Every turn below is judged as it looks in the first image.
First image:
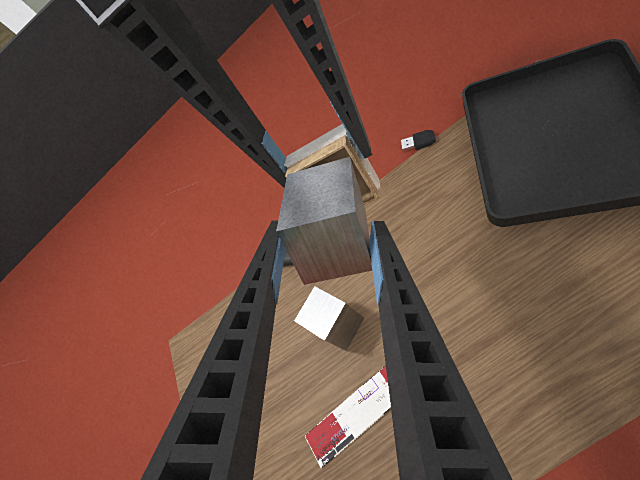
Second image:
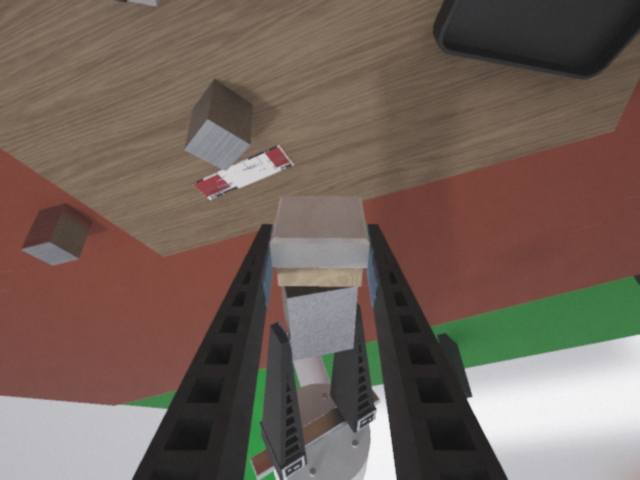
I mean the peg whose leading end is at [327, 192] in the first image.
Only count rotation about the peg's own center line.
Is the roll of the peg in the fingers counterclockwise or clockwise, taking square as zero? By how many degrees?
17° counterclockwise
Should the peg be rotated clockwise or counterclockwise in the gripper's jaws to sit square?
Clockwise
